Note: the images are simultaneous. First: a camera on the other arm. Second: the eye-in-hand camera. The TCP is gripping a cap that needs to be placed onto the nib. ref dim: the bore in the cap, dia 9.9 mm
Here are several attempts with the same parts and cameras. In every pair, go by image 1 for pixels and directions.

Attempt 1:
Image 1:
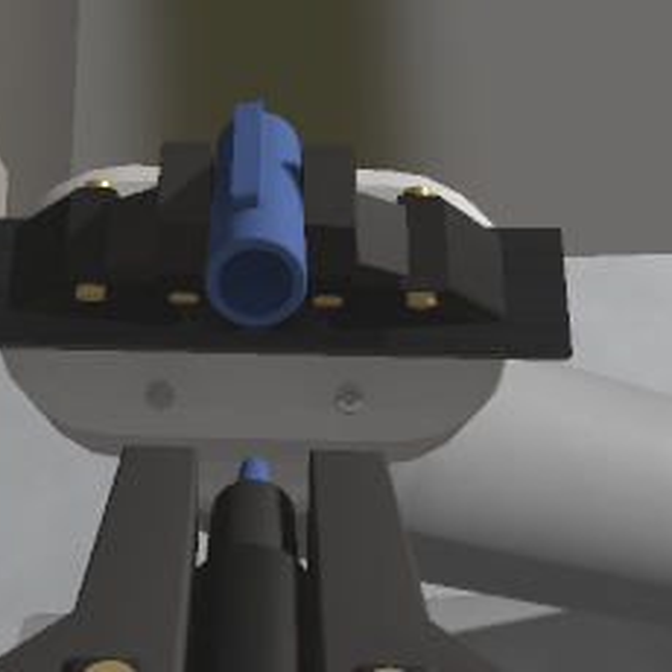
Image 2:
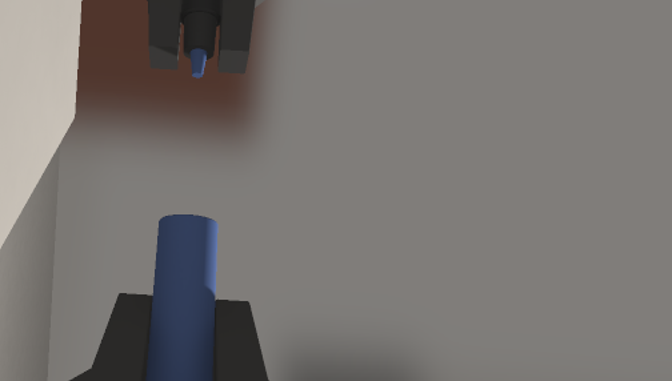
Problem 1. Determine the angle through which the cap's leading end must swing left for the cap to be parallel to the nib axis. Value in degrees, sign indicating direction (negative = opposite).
0

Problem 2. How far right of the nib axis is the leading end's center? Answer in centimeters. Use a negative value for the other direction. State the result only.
-0.01
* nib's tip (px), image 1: (253, 468)
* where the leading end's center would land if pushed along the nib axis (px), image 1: (252, 481)

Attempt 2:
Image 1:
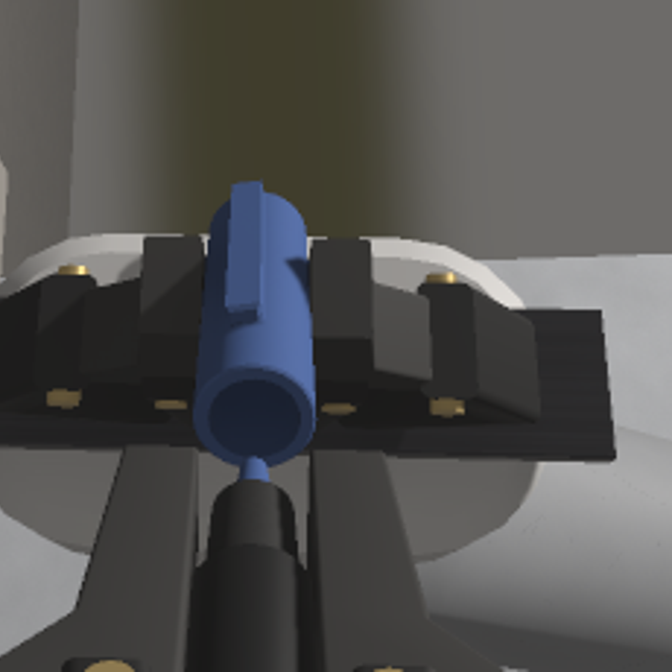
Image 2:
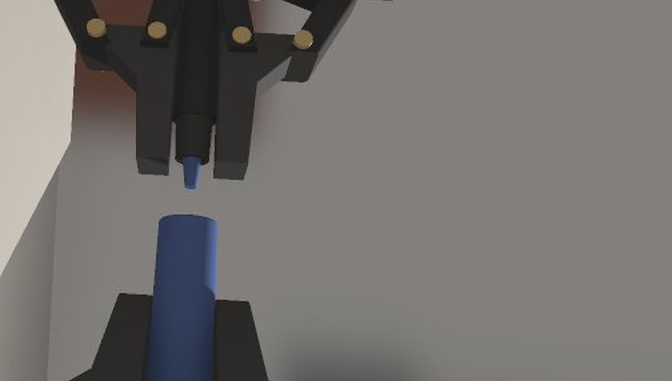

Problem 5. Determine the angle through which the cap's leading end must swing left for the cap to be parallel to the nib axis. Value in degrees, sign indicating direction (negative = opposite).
0

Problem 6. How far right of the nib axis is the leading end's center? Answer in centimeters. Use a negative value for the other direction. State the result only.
0.00
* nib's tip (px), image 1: (253, 468)
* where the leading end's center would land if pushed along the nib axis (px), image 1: (253, 468)

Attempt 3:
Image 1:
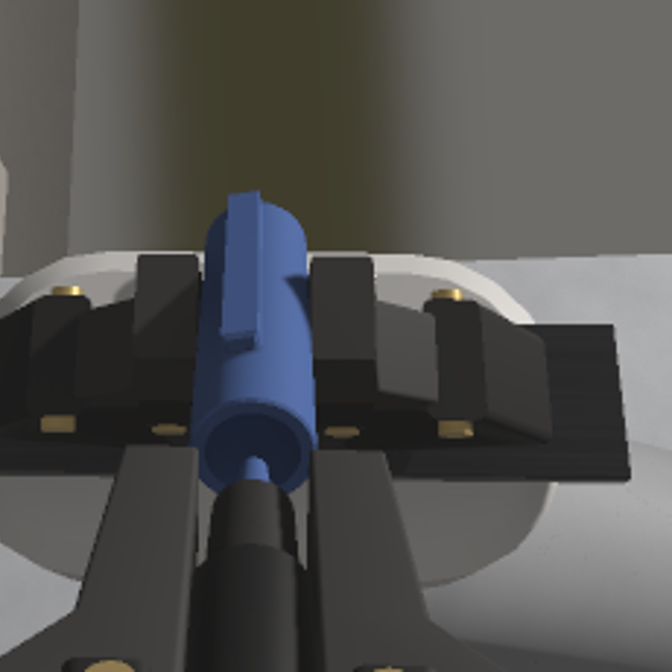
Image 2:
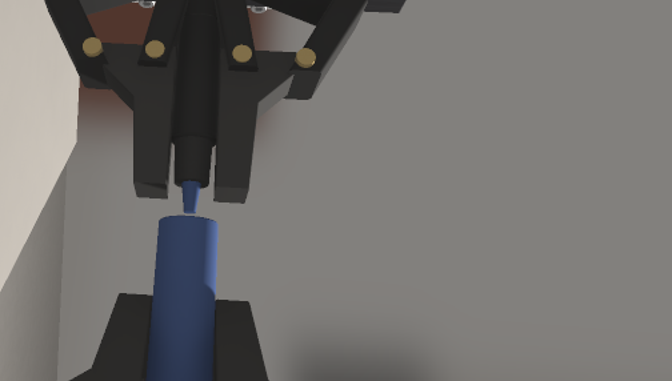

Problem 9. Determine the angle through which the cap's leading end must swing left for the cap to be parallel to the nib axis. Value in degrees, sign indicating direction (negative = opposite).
0

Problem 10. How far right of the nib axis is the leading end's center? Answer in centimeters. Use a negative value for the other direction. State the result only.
-0.01
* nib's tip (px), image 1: (253, 468)
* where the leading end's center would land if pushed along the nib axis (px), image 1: (252, 466)
